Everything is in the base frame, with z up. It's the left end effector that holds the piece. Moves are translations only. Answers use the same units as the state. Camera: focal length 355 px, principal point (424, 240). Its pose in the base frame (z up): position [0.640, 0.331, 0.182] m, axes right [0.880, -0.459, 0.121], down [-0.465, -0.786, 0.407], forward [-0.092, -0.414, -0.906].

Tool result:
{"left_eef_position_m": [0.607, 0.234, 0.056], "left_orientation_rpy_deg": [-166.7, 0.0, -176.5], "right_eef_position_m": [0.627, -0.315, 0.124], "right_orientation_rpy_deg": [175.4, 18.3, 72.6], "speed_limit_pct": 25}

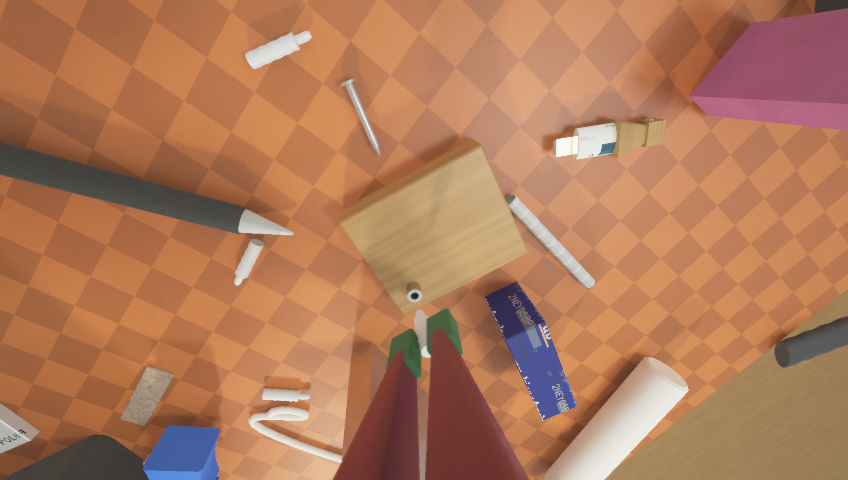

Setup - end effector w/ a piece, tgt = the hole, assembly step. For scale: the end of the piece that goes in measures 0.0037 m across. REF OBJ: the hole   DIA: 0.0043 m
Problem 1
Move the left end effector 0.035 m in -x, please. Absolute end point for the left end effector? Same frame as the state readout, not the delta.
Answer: [0.572, 0.234, 0.056]

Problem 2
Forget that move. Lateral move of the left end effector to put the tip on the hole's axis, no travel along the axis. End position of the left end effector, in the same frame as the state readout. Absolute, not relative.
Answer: [0.607, 0.235, 0.056]
